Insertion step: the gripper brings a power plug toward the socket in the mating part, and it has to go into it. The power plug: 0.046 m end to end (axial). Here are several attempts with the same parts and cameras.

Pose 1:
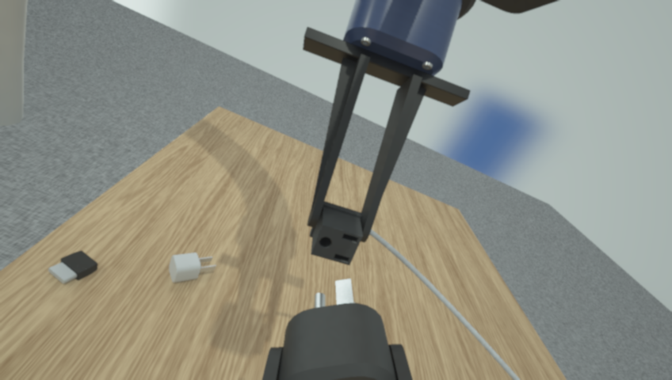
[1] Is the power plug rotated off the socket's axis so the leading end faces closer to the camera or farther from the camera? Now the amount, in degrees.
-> Closer, 1°
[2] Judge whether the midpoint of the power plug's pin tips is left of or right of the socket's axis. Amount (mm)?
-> Left, 1.8 mm
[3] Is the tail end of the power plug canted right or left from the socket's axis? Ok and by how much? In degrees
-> Right, 1°
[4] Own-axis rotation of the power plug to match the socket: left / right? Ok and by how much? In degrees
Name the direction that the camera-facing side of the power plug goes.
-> Right, 29°
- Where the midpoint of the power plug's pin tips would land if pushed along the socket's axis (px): (333, 253)

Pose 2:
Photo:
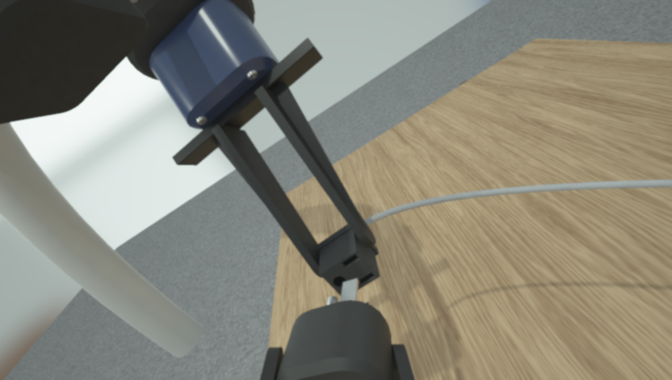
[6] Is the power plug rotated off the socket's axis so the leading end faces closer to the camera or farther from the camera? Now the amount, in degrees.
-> Farther, 2°
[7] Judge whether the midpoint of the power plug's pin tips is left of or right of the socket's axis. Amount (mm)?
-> Left, 2.4 mm
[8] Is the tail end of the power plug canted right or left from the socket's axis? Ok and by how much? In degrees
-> Left, 8°
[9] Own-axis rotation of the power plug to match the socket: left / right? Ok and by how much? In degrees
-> Left, 13°
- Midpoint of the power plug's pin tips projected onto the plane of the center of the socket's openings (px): (344, 276)

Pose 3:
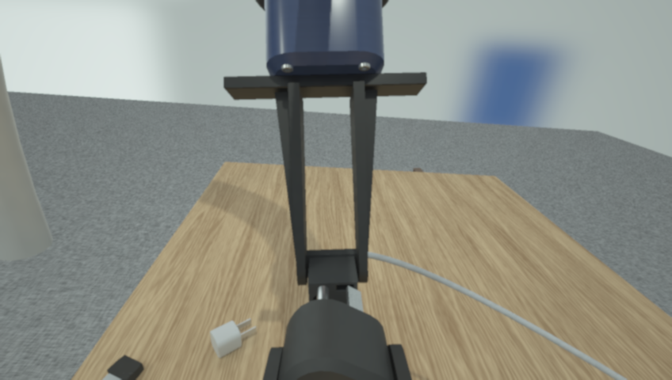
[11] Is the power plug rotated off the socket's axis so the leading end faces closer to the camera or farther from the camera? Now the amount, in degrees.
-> Closer, 2°
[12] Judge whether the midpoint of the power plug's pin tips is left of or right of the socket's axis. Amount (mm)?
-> Right, 0.9 mm
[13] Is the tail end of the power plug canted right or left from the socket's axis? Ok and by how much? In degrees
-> Left, 1°
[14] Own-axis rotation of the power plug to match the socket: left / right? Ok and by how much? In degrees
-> Left, 31°
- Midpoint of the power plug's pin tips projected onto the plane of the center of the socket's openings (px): (335, 292)

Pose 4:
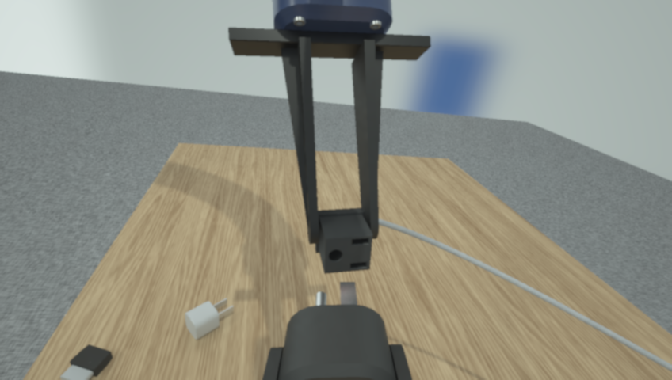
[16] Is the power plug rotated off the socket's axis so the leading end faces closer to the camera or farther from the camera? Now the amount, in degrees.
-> Farther, 3°
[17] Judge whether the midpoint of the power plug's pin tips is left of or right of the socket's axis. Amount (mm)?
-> Left, 10.7 mm
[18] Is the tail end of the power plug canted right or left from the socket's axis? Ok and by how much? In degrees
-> Left, 9°
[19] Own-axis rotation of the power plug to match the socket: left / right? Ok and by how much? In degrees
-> Right, 3°
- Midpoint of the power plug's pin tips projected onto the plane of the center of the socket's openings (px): (330, 278)

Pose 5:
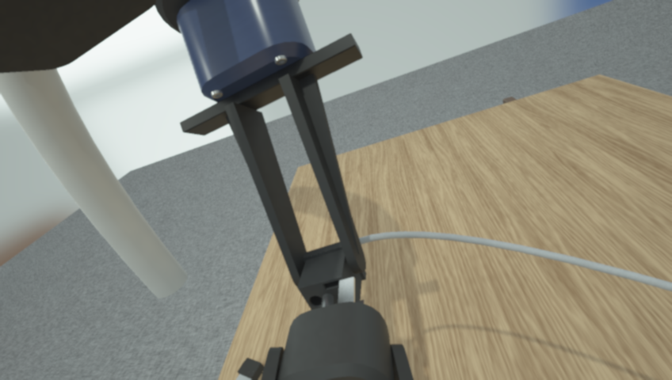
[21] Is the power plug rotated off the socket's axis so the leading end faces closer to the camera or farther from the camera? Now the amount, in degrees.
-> Farther, 2°
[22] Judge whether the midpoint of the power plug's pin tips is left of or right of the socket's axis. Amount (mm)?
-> Right, 5.0 mm
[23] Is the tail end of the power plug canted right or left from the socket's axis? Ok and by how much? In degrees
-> Right, 4°
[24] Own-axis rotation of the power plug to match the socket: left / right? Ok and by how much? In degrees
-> Left, 4°
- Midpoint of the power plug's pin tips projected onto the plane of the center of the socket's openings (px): (341, 292)

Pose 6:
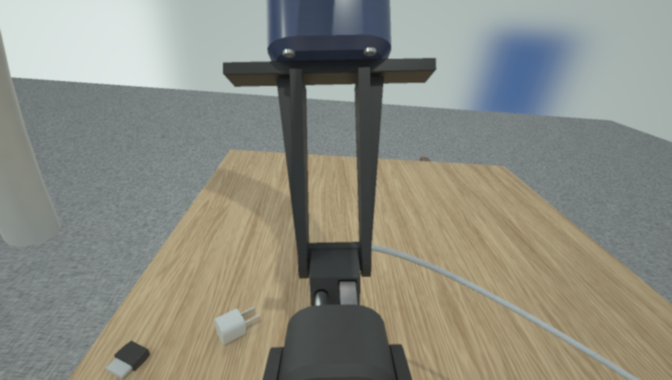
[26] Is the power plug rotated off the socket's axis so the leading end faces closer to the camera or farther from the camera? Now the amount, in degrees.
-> 0°
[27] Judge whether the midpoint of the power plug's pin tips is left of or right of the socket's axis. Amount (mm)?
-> 0.0 mm
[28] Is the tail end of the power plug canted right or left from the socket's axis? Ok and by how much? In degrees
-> 0°
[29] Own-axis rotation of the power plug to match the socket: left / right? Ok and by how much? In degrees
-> 0°
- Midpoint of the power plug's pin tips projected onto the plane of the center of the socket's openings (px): (335, 294)

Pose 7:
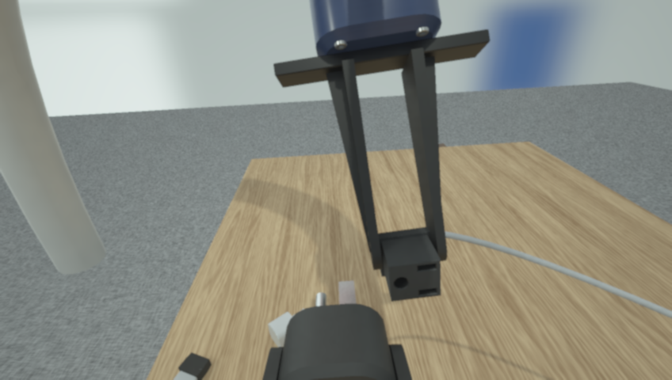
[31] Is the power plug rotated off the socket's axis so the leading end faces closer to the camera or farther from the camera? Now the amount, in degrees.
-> 0°
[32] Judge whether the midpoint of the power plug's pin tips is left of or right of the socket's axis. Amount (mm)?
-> Left, 34.1 mm
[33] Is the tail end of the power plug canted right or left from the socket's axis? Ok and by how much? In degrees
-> 0°
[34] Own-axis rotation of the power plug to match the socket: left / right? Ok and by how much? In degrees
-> Left, 3°
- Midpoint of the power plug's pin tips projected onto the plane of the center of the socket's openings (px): (335, 294)
